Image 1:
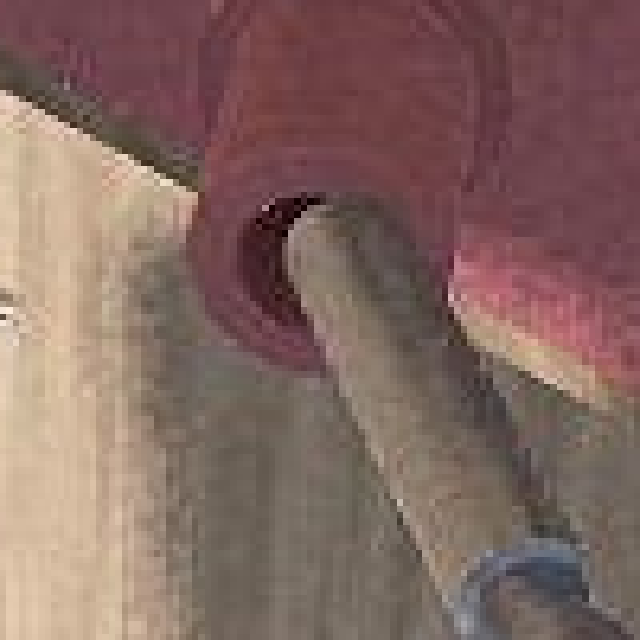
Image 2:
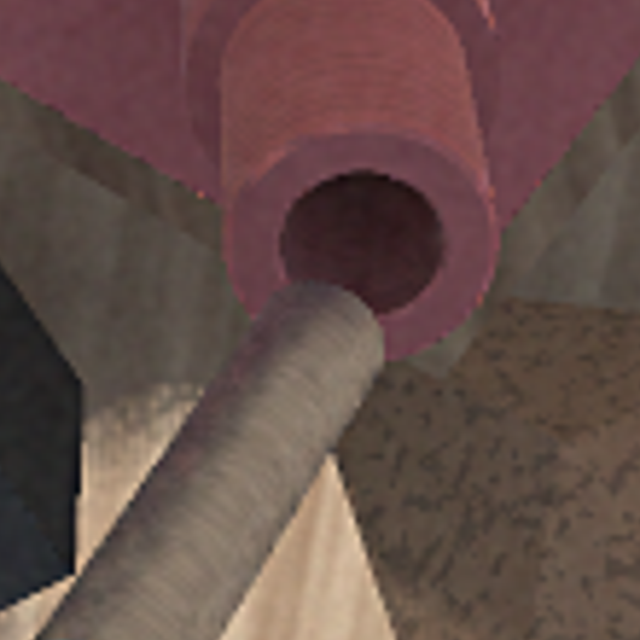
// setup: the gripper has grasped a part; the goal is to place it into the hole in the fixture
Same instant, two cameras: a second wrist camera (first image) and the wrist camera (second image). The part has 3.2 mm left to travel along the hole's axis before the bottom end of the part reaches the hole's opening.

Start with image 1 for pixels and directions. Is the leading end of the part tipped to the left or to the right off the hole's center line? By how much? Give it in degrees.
Left, 19°
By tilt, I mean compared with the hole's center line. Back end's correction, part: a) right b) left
b
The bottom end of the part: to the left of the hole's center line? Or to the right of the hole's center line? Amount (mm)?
Right, 1.1 mm
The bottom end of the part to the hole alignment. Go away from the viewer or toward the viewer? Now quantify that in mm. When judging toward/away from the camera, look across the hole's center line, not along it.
Away, 3.7 mm
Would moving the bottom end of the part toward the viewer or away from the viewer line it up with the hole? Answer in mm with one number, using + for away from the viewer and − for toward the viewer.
3.7
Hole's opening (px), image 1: (317, 268)
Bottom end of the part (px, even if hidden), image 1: (344, 245)
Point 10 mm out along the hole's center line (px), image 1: (296, 368)
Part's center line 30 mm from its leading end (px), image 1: (505, 556)
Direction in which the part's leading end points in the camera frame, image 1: [-0.35, -0.58, 0.73]
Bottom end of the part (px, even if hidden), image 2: (324, 333)
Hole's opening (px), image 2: (362, 248)
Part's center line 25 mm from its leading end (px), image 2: (155, 598)
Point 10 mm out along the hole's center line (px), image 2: (373, 345)
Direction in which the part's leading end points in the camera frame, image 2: [0.34, -0.37, 0.86]
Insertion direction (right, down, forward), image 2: [0.00, -0.39, 0.92]
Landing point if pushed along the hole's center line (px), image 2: (322, 303)
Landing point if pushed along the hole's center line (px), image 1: (350, 215)
